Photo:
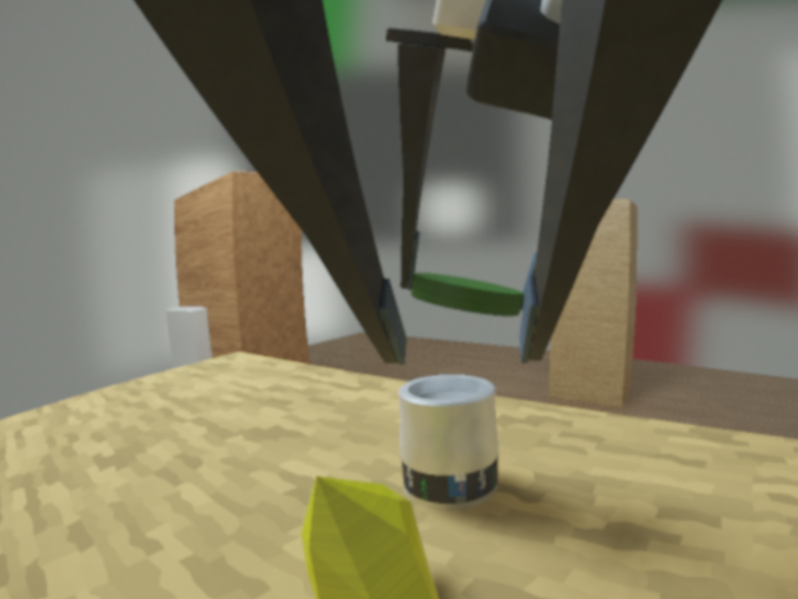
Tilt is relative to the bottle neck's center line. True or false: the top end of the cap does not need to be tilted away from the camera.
False
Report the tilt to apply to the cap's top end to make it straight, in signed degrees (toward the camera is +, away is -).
-1.6°
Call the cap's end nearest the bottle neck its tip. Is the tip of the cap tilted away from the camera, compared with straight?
Yes
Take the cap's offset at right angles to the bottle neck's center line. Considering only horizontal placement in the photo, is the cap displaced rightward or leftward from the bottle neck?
It's displaced rightward.
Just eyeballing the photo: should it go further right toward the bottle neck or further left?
It should go further left.
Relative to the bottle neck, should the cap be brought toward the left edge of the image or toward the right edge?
It should be brought toward the left edge.
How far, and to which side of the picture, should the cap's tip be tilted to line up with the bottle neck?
11.2° to the right
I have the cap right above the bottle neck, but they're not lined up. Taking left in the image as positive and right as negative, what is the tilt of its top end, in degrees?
-11.2°
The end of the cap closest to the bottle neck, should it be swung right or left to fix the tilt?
It should be swung right.
